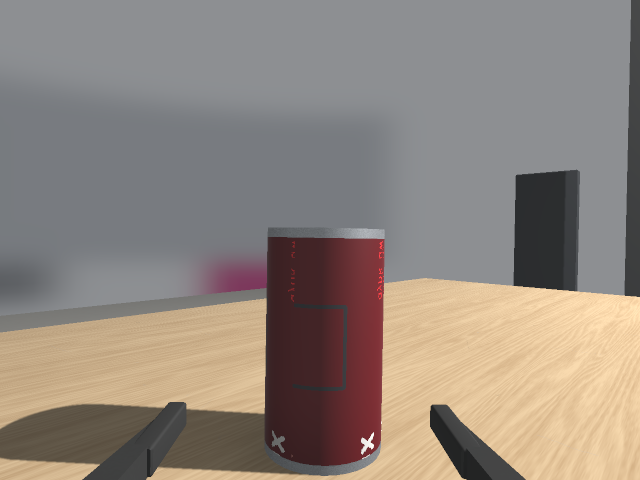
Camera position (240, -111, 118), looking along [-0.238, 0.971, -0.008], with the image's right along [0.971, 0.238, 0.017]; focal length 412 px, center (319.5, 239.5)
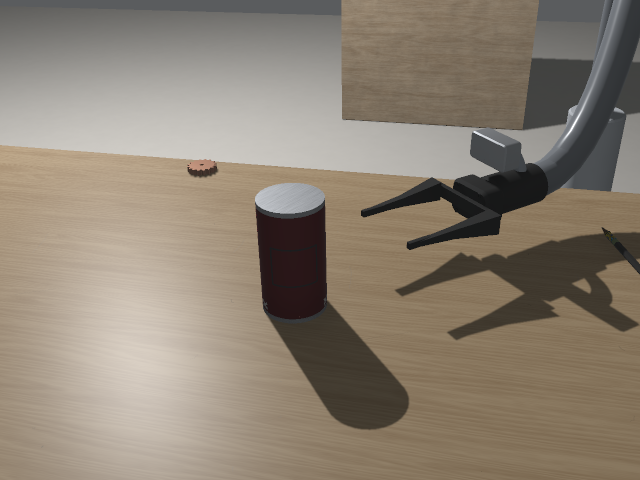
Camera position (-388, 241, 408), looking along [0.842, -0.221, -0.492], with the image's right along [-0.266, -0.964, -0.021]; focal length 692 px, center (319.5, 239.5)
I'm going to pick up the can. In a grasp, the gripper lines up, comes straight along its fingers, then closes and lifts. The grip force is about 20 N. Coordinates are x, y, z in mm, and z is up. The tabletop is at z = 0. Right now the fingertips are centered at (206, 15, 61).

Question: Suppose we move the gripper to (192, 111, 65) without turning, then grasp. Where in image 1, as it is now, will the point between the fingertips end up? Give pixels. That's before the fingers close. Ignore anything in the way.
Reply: (329, 331)

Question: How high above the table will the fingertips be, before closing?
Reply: 65 mm

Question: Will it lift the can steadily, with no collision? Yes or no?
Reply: Yes
